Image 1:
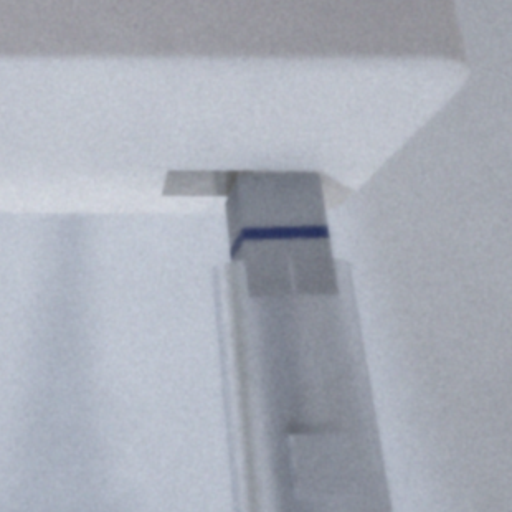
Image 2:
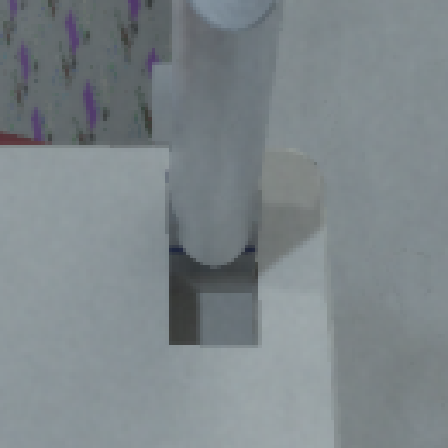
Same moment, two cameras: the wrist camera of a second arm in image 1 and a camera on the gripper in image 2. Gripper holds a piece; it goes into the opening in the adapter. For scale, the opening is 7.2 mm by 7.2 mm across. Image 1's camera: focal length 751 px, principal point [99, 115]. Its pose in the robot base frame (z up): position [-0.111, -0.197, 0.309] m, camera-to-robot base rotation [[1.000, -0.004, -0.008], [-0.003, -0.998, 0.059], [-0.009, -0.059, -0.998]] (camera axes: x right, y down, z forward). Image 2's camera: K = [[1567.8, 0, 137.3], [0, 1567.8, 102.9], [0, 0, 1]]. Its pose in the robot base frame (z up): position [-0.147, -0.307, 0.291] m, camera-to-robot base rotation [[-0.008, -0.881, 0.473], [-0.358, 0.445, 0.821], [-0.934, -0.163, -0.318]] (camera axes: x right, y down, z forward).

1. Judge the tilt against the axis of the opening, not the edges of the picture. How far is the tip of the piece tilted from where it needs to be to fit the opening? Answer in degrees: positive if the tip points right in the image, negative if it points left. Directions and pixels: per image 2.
+2°
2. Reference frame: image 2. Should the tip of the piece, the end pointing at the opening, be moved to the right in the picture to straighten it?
No
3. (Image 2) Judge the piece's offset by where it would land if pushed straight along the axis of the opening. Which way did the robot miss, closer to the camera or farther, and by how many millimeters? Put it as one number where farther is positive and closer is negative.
+5 mm
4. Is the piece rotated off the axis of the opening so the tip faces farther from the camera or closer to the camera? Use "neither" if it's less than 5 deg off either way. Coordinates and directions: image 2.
neither
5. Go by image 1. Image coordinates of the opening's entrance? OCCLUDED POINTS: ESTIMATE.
[205, 184]
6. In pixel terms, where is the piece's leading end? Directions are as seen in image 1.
[269, 186]
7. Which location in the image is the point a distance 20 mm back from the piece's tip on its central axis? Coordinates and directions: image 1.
[302, 437]
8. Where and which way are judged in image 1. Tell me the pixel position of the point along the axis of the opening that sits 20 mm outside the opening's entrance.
[220, 432]
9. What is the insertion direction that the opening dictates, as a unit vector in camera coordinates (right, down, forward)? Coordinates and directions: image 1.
[0.00, -0.92, 0.40]
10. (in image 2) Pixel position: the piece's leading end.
[209, 237]
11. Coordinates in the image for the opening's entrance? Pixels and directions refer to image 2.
[214, 302]
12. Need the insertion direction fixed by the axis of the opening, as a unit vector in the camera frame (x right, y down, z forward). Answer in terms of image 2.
[-0.02, 0.47, 0.88]
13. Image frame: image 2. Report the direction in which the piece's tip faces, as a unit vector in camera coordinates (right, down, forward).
[0.01, 0.50, 0.87]
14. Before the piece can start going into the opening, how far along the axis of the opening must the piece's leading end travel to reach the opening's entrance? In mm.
0 mm
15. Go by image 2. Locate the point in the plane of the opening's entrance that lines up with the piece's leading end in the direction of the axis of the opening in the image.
[209, 238]
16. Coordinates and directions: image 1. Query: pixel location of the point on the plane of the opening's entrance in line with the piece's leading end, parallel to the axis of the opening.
[269, 183]
